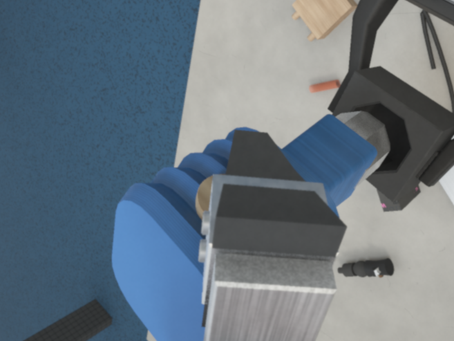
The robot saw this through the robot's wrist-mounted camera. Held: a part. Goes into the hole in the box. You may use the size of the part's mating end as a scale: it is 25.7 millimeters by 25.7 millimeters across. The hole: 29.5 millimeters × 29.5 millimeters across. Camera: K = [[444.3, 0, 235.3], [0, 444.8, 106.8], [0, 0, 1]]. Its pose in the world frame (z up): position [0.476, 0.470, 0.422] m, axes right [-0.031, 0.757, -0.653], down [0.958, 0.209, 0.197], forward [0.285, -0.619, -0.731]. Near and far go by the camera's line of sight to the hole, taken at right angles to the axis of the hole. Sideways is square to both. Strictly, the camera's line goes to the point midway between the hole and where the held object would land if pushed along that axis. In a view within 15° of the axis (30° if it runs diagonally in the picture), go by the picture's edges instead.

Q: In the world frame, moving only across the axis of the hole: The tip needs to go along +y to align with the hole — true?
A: yes
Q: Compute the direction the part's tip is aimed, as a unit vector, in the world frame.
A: [-0.17, 0.05, -0.98]
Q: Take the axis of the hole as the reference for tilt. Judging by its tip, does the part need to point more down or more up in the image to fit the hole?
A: down
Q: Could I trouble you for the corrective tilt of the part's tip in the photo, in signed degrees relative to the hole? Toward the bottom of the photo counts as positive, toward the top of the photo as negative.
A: +10.0°
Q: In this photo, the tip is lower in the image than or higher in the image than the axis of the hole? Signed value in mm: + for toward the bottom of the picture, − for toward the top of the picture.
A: -2.8
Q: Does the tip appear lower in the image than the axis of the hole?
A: no
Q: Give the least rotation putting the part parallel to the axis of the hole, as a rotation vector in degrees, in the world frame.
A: [1, -11, -1]
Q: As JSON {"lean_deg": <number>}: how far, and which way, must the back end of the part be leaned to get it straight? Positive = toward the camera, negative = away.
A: {"lean_deg": 5.6}
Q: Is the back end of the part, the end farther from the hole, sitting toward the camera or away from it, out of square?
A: Away from it
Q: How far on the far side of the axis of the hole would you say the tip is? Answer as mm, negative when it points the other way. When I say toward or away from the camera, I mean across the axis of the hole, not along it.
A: 1.7
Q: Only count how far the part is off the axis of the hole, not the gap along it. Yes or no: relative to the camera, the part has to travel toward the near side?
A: Yes
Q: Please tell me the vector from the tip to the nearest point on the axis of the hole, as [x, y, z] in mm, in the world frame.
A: [1.3, 3.0, 0.3]
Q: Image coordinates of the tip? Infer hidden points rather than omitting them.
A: (365, 135)
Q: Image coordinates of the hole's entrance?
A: (374, 138)
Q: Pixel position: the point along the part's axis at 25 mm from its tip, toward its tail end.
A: (334, 159)
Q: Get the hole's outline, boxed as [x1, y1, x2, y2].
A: [343, 104, 408, 172]
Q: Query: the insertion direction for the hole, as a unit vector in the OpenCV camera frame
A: [0.71, -0.16, 0.69]
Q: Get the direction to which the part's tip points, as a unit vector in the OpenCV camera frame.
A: [0.69, -0.35, 0.64]
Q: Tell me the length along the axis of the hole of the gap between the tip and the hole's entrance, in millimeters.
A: 2.4
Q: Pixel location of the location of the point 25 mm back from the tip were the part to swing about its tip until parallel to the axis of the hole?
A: (334, 147)
